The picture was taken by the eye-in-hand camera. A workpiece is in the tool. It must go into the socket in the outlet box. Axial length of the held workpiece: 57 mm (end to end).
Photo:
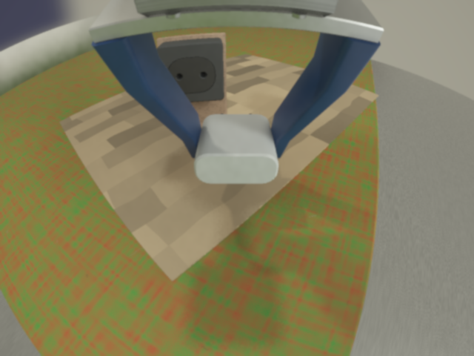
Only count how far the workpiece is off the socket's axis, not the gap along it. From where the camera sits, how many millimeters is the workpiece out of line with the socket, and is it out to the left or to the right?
31.8 mm, to the right
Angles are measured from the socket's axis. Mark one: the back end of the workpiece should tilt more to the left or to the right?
right
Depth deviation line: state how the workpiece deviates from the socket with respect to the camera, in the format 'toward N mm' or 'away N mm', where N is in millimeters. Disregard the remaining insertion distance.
away 16.8 mm
